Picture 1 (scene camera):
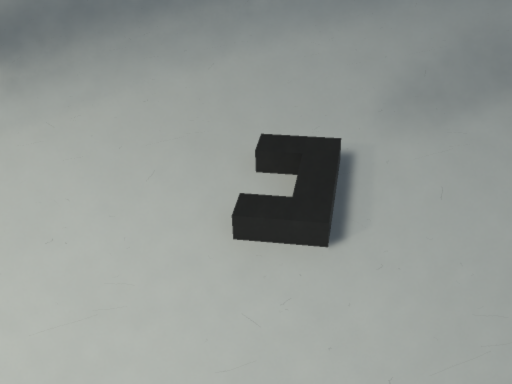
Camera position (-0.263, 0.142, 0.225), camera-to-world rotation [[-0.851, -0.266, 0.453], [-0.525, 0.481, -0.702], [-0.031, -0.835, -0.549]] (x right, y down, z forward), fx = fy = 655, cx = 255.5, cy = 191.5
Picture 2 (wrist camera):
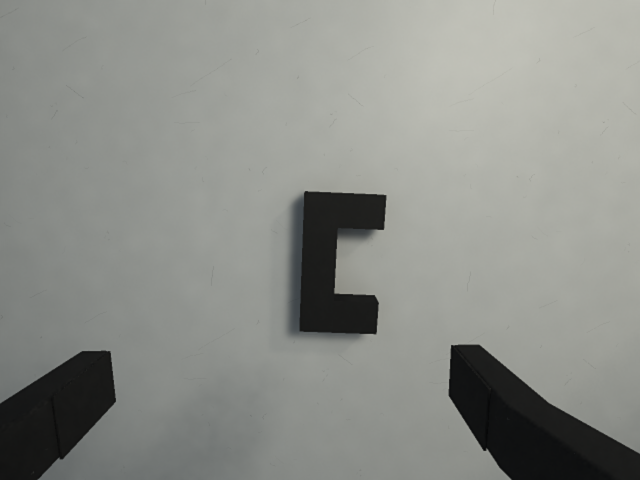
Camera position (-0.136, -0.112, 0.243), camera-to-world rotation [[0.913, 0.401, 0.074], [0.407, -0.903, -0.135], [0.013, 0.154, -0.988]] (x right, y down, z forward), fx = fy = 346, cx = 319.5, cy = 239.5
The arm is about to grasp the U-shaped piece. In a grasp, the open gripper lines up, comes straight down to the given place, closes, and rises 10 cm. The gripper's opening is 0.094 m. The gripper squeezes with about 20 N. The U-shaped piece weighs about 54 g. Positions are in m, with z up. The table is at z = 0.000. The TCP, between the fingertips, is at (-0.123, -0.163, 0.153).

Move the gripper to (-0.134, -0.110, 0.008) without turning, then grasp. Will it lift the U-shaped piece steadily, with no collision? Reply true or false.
false

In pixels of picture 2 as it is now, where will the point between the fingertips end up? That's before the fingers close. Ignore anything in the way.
(318, 183)
